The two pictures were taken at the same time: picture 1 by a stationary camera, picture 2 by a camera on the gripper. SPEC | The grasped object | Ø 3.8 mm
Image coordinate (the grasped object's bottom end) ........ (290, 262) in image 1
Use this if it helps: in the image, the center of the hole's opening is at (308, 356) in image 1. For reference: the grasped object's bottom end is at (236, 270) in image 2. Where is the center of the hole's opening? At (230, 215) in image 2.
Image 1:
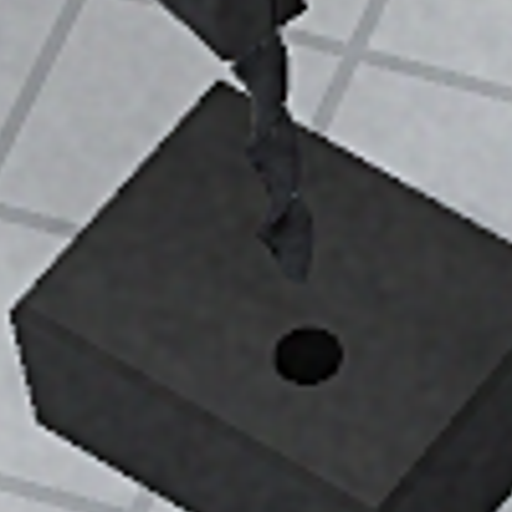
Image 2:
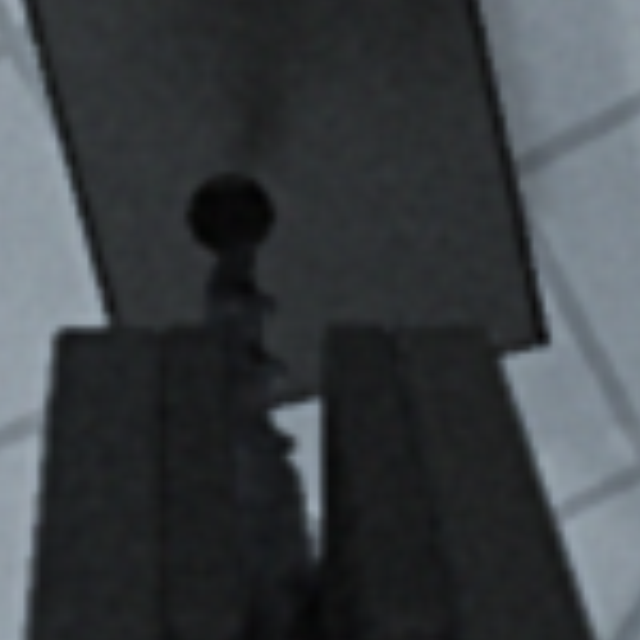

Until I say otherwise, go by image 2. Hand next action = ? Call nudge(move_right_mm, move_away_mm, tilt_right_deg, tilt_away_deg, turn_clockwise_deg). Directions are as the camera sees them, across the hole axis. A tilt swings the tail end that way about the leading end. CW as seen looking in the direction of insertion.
nudge(0.0, 0.4, 0, 0, 0)
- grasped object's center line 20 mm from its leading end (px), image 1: (264, 92)
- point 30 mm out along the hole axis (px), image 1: (268, 107)
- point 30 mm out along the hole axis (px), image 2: (248, 405)
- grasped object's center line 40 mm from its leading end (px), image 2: (270, 591)
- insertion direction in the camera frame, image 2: [0.00, -0.32, 0.95]
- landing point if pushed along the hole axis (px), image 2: (230, 208)
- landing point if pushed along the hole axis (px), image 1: (304, 352)
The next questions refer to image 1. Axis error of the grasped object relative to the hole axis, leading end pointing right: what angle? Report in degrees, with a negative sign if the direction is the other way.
0
